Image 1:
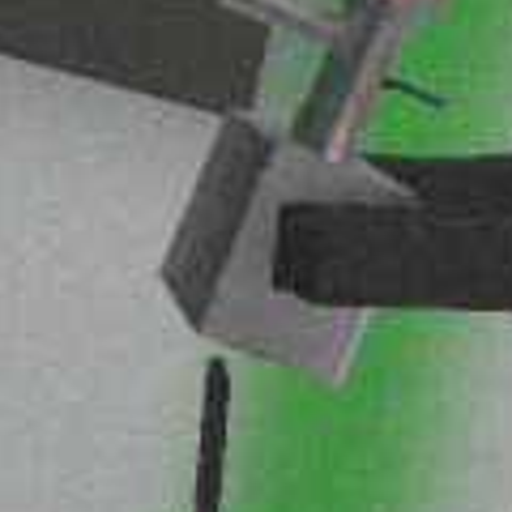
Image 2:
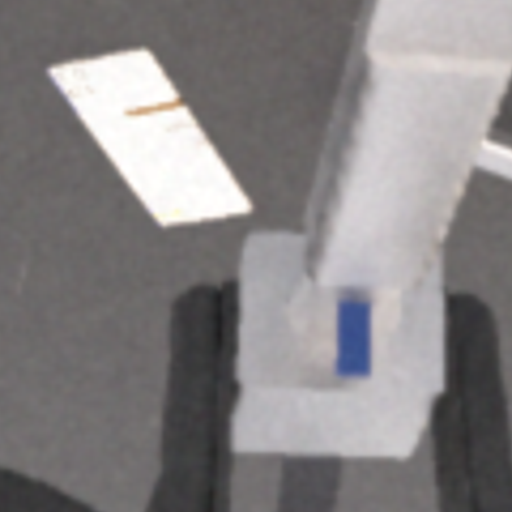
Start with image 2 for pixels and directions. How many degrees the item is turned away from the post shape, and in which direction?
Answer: 5° counterclockwise
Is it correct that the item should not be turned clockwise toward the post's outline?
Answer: No
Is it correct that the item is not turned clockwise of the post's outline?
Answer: Yes
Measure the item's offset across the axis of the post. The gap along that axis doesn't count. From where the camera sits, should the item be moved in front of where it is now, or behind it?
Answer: behind
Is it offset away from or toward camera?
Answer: Toward
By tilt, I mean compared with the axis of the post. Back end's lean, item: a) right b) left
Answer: a
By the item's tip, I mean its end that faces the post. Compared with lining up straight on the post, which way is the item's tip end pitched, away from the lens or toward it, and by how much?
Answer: Away from the lens, 18°
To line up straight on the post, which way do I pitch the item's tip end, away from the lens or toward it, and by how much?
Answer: Toward the lens, 18°
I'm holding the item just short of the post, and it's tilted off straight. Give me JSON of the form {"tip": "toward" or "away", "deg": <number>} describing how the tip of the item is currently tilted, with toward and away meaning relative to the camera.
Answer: {"tip": "away", "deg": 18}
